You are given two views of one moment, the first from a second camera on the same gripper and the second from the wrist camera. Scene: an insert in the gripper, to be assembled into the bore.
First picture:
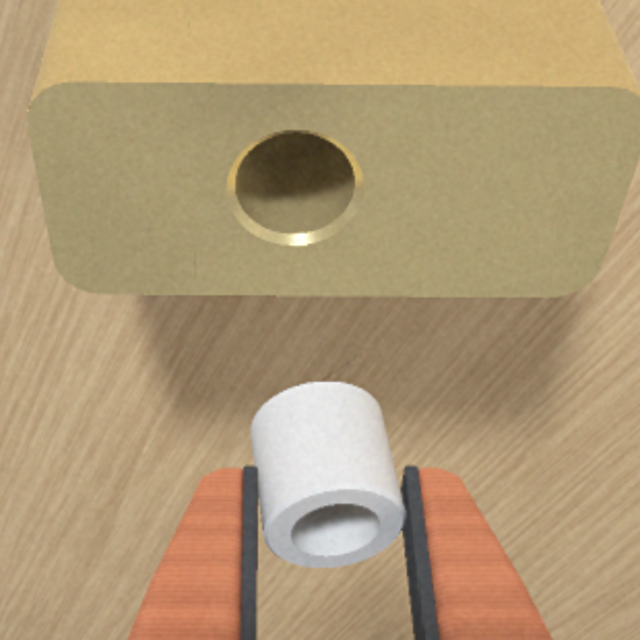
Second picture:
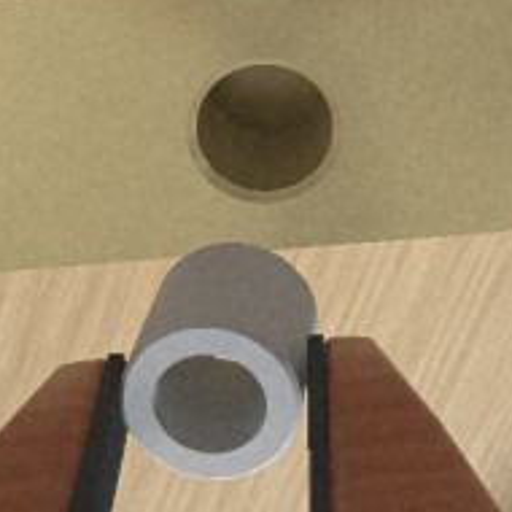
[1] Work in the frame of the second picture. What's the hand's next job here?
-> Swing the insert's tail end 6° right, pivoting on its leading end. Move the insert 1.5 mm right. Then push it straight in.
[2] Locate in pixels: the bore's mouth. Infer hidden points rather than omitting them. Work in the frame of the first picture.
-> (295, 190)
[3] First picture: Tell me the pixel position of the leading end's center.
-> (316, 427)
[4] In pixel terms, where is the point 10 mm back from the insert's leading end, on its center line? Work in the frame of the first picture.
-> (329, 497)
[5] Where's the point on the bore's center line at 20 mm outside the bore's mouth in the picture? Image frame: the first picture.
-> (298, 283)
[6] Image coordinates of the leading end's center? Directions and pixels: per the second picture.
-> (236, 316)
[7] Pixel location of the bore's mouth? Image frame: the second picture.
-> (264, 132)
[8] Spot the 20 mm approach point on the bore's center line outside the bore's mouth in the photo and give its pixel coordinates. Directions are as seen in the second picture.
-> (260, 200)
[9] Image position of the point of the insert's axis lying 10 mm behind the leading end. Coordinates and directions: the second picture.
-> (218, 375)
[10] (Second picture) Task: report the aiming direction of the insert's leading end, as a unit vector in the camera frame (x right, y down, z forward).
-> [0.03, -0.31, 0.95]
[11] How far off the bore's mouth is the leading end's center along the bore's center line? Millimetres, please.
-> 44.8 mm
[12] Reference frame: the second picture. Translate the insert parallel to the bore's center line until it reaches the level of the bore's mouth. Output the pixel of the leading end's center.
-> (252, 133)
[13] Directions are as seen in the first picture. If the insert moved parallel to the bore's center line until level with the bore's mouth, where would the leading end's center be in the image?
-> (305, 190)
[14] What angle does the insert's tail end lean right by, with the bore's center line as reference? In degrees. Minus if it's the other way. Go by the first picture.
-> 6
